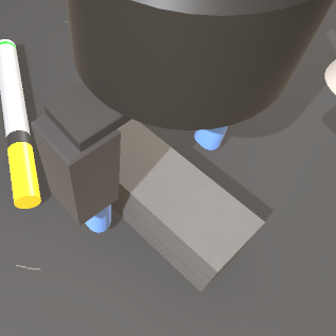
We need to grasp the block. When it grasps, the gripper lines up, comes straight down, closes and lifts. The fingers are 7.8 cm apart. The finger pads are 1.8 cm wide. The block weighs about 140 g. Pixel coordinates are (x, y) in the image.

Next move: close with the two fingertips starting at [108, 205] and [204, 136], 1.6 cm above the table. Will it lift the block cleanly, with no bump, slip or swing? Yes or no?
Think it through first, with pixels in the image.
Way in: clear.
The fingers overlap it by 2.2 cm from their tips.
Width at the pads: 3.6 cm
Once gripped, the pads press on it head-on.
Weight: about 140 g
Center of mass: [155, 192], 1.2 cm horizontally from the middle of where it's gripped
The pads can hold that.
Answer: Yes
